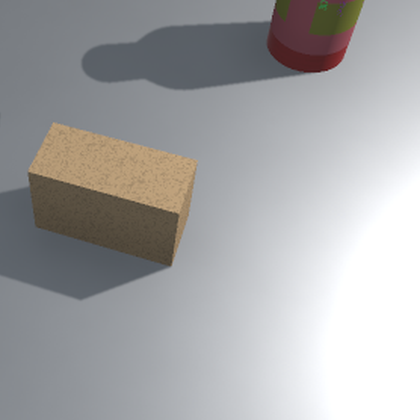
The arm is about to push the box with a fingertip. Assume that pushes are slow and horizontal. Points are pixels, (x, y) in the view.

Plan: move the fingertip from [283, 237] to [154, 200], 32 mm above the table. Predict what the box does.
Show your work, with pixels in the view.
In the view, it goes mostly left.
The center of mass is at [112, 195]. Projected to the push's height, it's at [112, 186].
The push's line passes through the center of mass.
Pushing left, through the center of mass, slides it with almost no turn.
Answer: It slides along with almost no turn.
